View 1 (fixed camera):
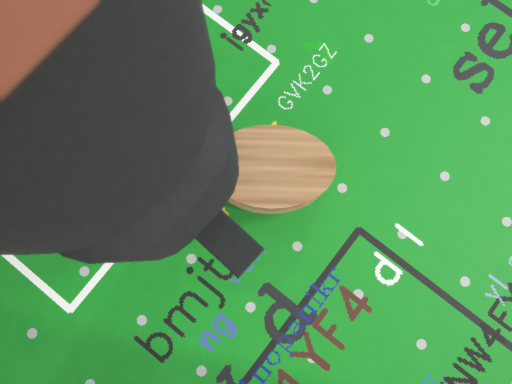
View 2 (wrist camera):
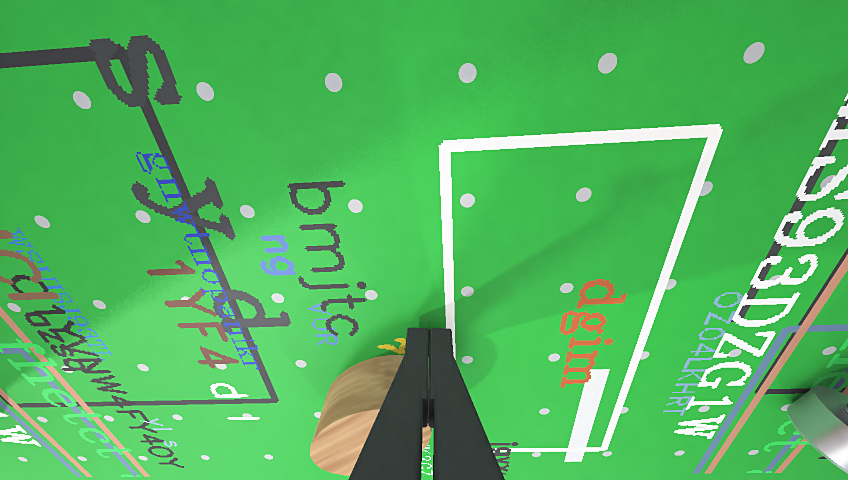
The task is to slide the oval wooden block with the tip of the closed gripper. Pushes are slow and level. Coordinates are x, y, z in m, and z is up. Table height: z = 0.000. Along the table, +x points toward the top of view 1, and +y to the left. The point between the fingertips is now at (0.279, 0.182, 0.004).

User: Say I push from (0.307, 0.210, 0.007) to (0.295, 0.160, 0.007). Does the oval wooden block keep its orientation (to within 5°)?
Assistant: Yes
